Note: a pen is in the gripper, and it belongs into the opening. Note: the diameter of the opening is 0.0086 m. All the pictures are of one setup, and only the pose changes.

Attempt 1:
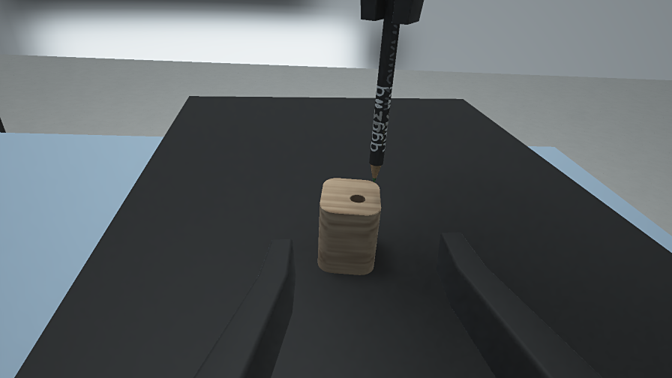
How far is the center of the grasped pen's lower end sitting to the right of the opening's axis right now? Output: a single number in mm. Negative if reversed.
7.9

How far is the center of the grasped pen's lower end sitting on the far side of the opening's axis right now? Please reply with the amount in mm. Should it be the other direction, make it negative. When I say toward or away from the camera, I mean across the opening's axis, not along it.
3.2

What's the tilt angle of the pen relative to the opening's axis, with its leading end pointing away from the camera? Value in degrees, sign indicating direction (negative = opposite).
0

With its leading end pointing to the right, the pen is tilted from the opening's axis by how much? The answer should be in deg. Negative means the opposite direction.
0
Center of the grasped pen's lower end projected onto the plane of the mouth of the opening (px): [372, 197]

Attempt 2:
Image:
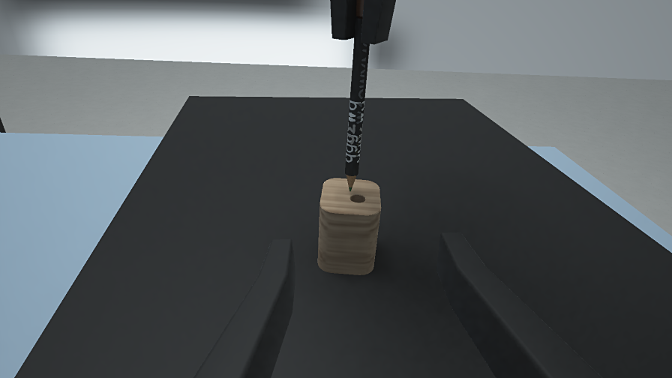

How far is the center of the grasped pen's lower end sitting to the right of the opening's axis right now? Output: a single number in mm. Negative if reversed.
-4.6

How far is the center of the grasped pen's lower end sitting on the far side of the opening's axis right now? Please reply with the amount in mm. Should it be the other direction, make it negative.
7.2

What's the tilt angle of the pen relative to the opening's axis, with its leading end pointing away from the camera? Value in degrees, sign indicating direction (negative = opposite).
0

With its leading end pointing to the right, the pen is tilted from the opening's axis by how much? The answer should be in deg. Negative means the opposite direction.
0
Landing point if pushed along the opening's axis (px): [350, 191]

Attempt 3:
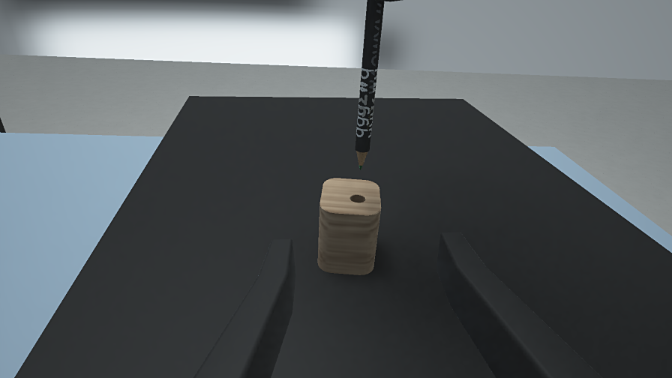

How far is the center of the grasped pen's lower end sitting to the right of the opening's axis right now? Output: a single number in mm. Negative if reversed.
0.0

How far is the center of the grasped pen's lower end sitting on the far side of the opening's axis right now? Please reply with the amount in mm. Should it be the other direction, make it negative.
0.0

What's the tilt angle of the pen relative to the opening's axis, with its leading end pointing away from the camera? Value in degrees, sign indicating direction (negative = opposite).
0

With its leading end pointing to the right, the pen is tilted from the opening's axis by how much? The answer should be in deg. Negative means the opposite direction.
0
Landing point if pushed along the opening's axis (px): [357, 198]

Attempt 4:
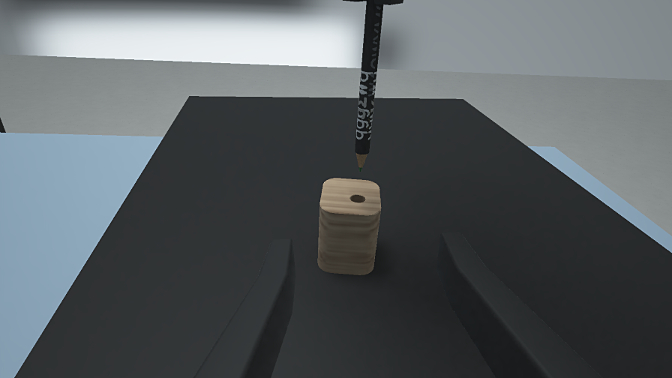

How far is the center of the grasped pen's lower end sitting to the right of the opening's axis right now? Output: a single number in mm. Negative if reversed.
0.0

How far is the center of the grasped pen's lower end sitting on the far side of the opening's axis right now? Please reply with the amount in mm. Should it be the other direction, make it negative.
0.0

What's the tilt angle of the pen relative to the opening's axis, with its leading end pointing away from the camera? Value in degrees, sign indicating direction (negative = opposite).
0

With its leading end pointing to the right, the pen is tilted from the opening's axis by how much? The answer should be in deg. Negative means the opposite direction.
0
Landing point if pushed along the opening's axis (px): [357, 198]

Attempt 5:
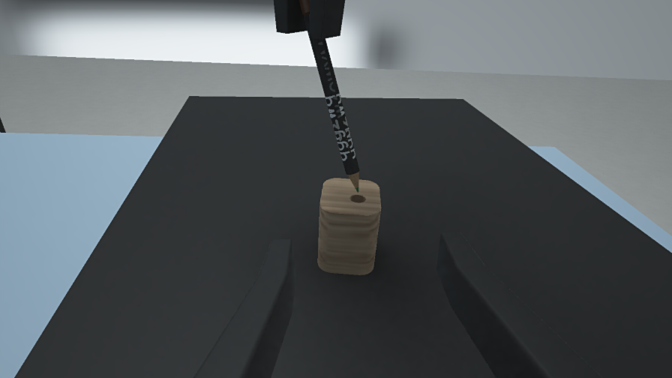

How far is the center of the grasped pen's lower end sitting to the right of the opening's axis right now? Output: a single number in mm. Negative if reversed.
-0.2

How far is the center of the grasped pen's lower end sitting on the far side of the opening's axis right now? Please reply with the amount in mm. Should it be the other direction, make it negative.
-3.1

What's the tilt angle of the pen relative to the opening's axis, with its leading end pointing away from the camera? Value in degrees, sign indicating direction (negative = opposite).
-9

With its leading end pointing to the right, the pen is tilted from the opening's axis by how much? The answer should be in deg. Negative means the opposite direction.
19
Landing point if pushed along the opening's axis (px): [357, 201]

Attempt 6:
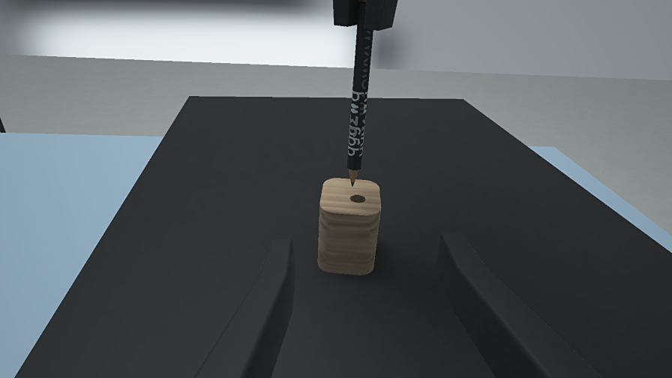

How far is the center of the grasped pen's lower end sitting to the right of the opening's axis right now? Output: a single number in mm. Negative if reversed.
-3.6

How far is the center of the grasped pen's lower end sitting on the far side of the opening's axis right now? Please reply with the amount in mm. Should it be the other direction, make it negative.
1.6

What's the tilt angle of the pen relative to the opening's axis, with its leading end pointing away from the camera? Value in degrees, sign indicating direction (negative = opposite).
0

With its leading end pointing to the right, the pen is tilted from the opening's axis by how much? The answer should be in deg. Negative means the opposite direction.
0
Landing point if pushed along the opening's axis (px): [351, 196]

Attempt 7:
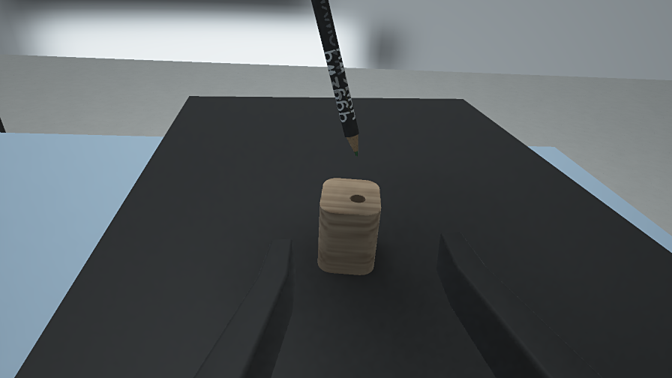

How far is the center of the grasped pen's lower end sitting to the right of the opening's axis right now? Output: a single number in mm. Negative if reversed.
-2.3

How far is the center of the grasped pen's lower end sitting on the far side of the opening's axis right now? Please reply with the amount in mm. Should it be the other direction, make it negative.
-3.7

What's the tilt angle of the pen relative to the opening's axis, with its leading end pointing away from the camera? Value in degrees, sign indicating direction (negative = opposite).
-6

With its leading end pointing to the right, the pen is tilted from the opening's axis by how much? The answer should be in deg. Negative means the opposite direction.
17
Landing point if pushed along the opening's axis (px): [353, 201]

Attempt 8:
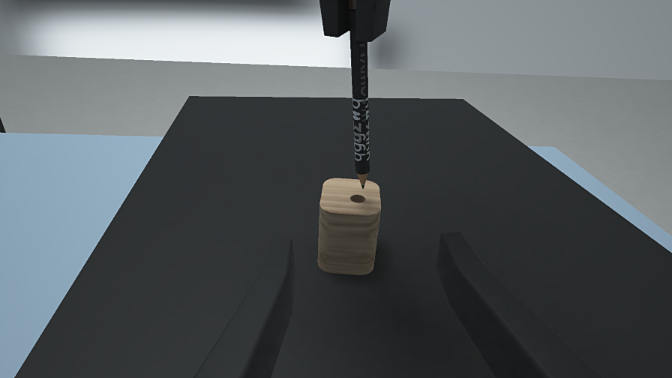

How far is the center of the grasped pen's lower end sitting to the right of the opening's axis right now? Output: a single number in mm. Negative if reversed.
2.3

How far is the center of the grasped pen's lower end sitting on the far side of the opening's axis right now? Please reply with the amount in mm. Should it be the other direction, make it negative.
0.9

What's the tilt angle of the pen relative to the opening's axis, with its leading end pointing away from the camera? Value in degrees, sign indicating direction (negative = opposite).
7

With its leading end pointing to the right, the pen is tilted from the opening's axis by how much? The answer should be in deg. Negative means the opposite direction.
6
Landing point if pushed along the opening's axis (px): [362, 198]
